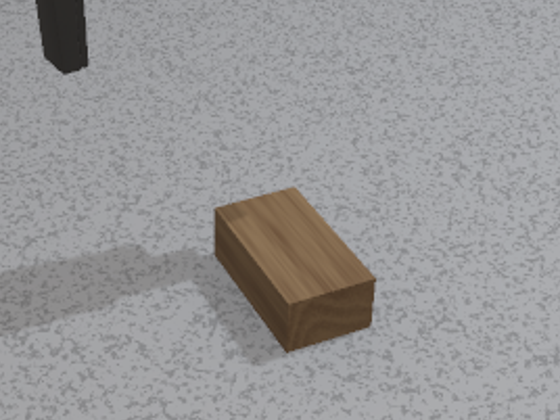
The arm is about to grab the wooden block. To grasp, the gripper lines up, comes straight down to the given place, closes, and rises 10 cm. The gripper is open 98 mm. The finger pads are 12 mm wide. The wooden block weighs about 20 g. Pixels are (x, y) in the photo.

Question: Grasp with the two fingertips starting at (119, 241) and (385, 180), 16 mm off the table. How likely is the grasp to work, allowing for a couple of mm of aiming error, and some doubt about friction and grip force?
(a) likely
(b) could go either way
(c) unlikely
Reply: a
